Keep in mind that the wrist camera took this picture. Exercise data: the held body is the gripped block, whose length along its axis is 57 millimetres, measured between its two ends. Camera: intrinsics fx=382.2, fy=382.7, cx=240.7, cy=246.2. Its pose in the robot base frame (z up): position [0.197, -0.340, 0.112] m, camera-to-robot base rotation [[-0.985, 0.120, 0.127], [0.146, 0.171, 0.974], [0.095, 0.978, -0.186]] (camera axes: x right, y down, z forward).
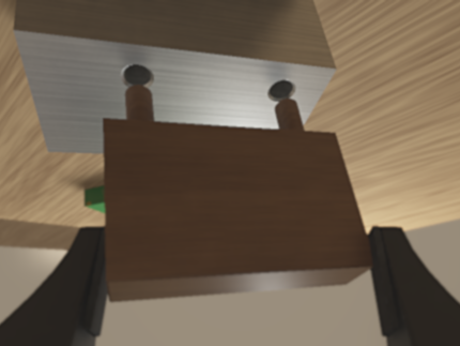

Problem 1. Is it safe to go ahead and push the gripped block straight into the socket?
Yes. It's lined up and straight, so slide it straight in.

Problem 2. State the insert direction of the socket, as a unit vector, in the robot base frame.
[0.09, 0.19, -0.98]

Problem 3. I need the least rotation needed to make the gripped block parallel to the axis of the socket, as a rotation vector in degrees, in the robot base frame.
[0, 0, 0]

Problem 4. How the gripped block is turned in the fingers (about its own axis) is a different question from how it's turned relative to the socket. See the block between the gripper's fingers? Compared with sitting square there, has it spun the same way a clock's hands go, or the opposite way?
It has spun the same way as a clock's hands, by 15°.

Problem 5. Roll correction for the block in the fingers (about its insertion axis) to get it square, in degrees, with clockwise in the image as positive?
-15°

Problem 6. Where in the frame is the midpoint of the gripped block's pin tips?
[216, 100]

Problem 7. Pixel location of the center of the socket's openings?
[213, 84]

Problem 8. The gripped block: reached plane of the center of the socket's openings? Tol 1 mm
no

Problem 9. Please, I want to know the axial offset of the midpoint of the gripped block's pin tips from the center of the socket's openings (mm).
6.0 mm

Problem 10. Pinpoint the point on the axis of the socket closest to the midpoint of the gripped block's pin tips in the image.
[216, 100]

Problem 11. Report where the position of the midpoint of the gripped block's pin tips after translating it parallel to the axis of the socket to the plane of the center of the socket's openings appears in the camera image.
[213, 84]
